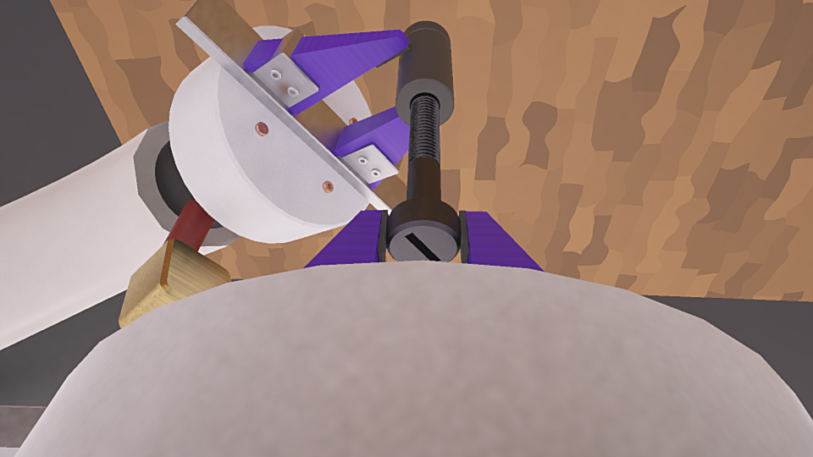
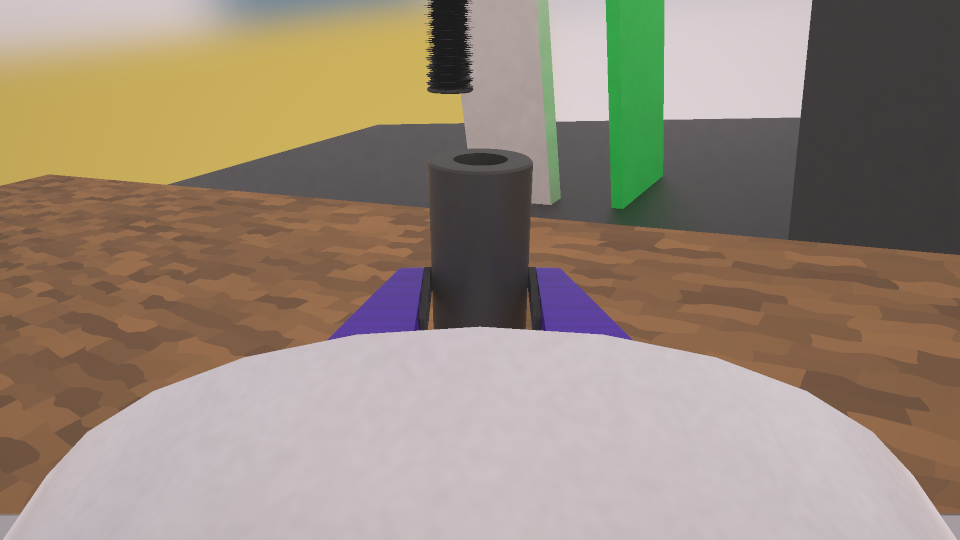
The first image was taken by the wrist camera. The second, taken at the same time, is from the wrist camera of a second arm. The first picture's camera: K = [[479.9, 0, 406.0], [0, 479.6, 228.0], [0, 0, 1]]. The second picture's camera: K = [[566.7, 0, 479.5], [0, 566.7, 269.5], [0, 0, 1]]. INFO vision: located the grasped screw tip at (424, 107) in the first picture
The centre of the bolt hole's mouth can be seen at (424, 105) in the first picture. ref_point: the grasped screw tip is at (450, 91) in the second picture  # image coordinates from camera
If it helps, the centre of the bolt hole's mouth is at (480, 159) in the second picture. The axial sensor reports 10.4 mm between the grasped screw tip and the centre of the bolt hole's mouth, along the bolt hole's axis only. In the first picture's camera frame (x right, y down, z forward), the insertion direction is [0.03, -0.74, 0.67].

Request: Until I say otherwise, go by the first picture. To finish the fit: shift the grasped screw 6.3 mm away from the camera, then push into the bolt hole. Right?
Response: Yes. It's already straight, so go ahead.
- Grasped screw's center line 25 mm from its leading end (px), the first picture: (424, 167)
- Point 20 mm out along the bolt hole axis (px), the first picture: (424, 148)
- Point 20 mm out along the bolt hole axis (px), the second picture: (481, 29)
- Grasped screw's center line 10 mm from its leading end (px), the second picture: (449, 25)
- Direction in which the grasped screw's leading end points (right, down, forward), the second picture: [0.00, 0.91, 0.41]
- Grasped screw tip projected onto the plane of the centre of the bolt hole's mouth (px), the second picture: (451, 154)
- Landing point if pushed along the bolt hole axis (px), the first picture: (425, 87)
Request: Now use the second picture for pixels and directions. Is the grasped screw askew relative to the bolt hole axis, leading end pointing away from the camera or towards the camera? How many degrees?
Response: 0°
